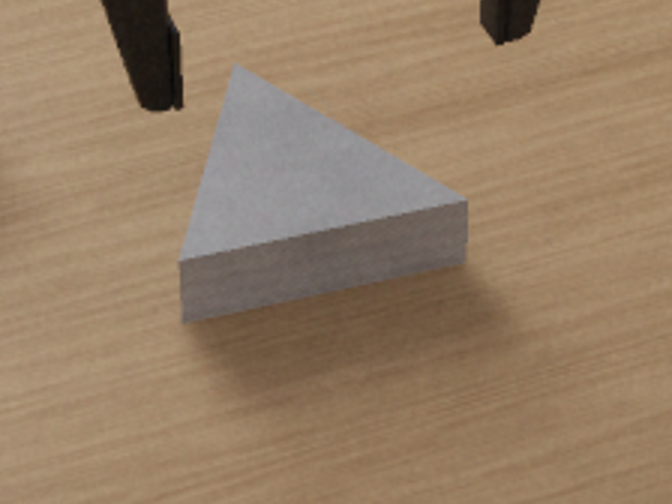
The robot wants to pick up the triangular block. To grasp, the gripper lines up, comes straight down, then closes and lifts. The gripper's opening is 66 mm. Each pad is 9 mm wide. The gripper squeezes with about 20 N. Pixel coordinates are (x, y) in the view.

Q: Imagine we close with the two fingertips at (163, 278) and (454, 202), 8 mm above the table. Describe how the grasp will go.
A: It's held firmly, and lifts cleanly.
